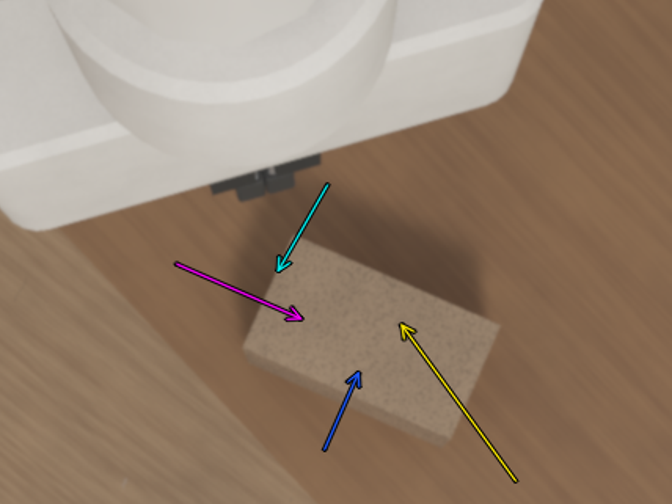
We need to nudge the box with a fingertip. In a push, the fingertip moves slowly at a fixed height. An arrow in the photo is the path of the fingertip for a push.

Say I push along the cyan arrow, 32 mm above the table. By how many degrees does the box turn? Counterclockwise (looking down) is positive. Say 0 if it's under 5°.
21
